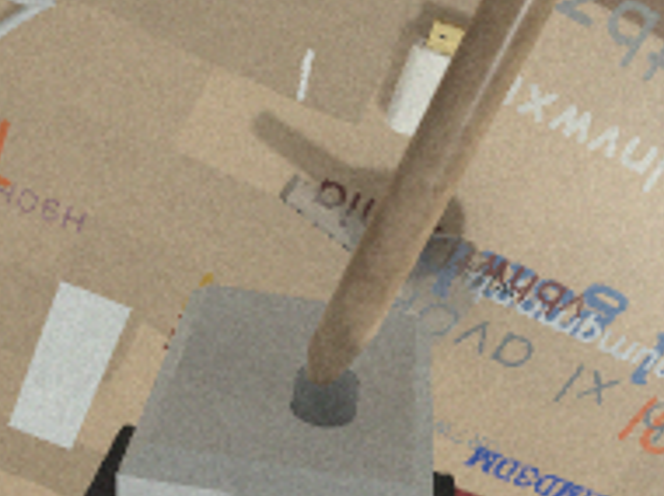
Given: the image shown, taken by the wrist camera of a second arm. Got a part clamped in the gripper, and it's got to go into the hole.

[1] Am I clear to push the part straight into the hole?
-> Not yet. Swing the part's tail end 15.0 deg to the left and 9.6 deg away from the viewer, pivoting on its leading end. Turn it 19.9 deg anticlockwise, as seen from its tail end. Then slide it straight in.

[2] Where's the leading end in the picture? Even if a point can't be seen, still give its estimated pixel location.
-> [326, 367]

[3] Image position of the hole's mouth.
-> [325, 393]

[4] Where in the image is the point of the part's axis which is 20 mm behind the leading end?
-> [413, 203]

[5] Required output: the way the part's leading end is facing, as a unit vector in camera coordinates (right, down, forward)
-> [-0.35, 0.70, 0.63]

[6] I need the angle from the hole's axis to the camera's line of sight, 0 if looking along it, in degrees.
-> 57.8

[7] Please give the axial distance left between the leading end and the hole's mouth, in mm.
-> 2.8

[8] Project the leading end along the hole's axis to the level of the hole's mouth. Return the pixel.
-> [323, 392]

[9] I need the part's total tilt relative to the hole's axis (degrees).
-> 17.7
